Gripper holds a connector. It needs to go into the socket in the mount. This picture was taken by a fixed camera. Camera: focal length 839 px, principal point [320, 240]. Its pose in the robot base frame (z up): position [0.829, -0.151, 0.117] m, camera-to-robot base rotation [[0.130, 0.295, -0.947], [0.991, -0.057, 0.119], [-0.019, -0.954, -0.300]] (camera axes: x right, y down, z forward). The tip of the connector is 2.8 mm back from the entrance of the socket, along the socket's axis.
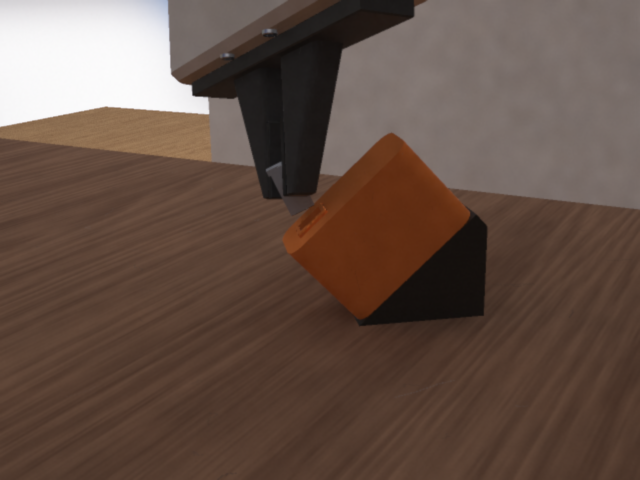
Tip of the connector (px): [302, 209]
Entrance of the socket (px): [309, 218]
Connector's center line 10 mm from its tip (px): [289, 184]
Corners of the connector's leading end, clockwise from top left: [290, 214], [313, 202], [314, 205], [291, 216]
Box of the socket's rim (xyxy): [298, 206, 321, 231]
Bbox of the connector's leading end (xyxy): [290, 202, 314, 216]
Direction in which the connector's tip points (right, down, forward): [0.44, 0.87, 0.22]
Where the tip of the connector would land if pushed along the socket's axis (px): [308, 215]

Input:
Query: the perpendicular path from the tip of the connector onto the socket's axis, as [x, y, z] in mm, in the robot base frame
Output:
[4.2, 0.0, -0.1]

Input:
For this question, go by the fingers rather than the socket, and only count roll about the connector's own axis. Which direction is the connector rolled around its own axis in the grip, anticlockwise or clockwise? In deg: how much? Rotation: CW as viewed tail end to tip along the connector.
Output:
28 degrees clockwise

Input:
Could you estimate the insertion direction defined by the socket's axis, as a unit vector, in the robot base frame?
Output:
[-0.02, 0.67, -0.74]

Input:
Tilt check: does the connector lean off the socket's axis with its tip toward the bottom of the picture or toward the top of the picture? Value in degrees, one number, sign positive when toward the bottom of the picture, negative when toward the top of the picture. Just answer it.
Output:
19

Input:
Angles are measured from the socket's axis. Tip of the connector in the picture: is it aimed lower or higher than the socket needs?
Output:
lower

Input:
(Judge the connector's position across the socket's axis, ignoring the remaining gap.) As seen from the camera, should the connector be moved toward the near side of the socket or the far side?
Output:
near

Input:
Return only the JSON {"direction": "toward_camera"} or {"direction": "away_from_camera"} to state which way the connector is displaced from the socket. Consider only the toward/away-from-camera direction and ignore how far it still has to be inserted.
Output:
{"direction": "away_from_camera"}

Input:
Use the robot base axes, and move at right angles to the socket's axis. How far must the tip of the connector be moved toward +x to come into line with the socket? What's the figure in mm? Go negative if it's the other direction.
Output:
4.2

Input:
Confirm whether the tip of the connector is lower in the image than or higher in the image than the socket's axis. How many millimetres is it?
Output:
0.5 mm higher

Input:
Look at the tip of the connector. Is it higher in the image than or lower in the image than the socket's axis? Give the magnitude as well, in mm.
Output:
0.5 mm higher
